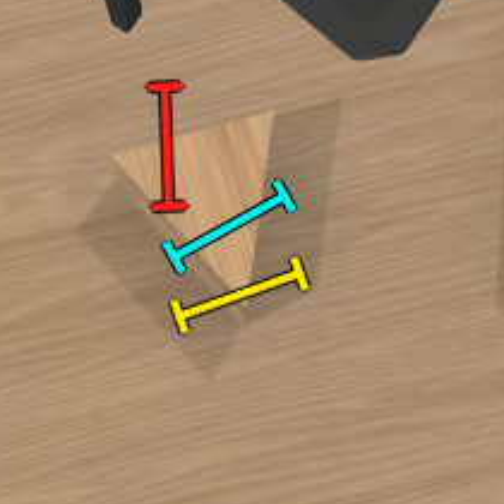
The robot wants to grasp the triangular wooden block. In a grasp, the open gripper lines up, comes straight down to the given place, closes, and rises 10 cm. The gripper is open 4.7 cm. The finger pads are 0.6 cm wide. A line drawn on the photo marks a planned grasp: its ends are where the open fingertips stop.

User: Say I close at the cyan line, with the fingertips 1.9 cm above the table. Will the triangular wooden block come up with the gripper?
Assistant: Yes.
